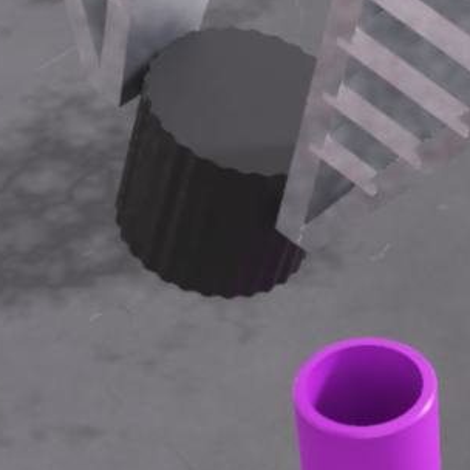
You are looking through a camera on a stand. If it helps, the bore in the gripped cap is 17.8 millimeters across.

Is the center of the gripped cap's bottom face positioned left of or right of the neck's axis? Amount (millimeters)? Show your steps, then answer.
Leading end at (212,223), neck at (364,384)
Gap along the axis ≈ 17.7 mm
Pushed straight on, it lands at (228,337)
Its miss has a component of 129.7 px left
Scale that way ≈ 8.39 px/mm
Offset = 129.7 / 8.39 = 15.5 mm
=> left, 15.5 mm
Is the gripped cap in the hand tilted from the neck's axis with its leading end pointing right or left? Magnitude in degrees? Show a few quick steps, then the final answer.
Leading end at (212,223)
10 mm back along its center line: (230,162)
If it were straight, that would be at (203,153)
The difference has a component of 26.7 px right
At about 9.03 px/mm, that's 26.7 / 9.03 = 3.0 mm
Its back end leans asin(3.0 / 10) = 17° that way, so its leading end points left
=> left, 17°
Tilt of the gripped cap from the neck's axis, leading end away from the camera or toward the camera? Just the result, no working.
away
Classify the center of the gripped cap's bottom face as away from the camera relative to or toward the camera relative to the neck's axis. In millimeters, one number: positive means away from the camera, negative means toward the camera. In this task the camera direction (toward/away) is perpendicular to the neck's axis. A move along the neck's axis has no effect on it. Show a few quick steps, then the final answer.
Leading end at (212,223), neck at (364,384)
Gap along the axis ≈ 17.7 mm
Pushed straight on, it lands at (228,337)
Its miss has a component of 61.9 px away from the camera
Scale that way ≈ 5.68 px/mm
Offset = 61.9 / 5.68 = 10.9 mm
=> 10.9
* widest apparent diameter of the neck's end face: 143 px
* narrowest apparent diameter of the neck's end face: 99 px
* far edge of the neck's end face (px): (357,336)
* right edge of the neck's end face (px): (435,376)
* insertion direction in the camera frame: [0.05, 0.74, 0.67]
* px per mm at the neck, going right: 8.5
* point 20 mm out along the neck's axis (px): (354,253)
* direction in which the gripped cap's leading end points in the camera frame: [-0.26, 0.62, 0.74]
